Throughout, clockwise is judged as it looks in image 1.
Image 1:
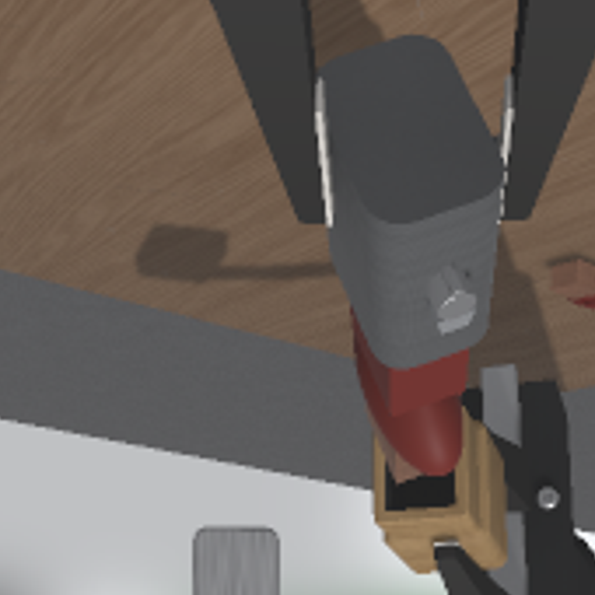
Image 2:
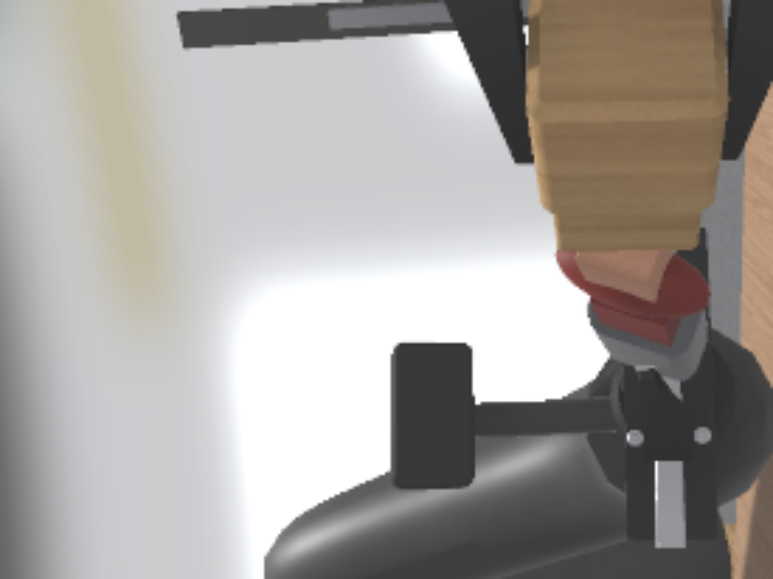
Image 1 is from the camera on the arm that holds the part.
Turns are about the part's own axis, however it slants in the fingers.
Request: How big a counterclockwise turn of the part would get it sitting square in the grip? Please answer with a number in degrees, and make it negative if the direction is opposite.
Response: -21
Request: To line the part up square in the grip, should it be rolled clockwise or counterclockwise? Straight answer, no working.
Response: clockwise
